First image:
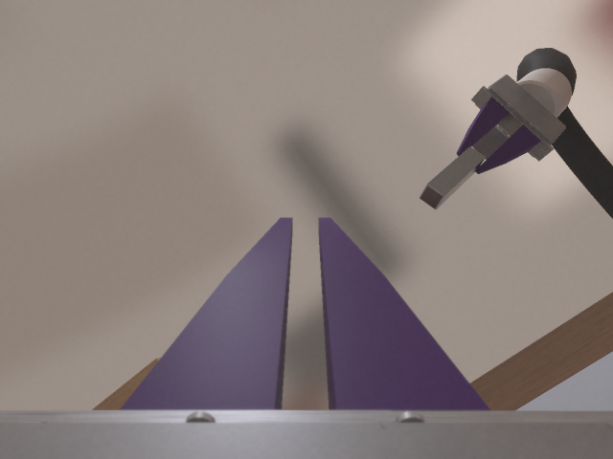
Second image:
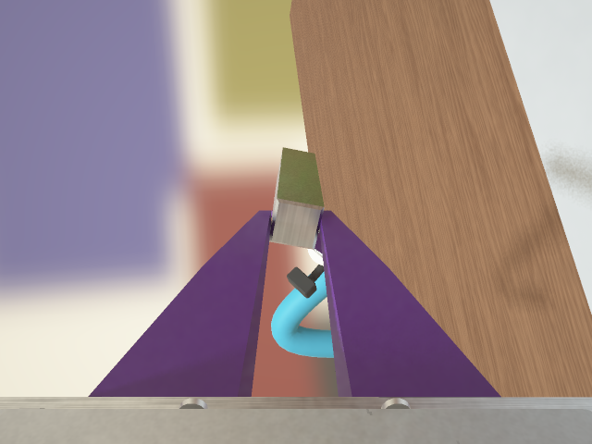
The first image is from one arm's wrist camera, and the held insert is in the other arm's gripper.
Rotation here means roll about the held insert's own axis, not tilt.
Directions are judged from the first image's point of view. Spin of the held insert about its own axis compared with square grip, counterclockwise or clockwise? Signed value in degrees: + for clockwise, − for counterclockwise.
-11
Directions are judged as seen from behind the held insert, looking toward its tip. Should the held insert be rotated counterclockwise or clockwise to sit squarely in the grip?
counterclockwise
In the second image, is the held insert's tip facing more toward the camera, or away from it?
away
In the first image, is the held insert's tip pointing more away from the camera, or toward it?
toward
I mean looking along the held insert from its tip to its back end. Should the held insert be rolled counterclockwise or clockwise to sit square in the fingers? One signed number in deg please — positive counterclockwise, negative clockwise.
-11
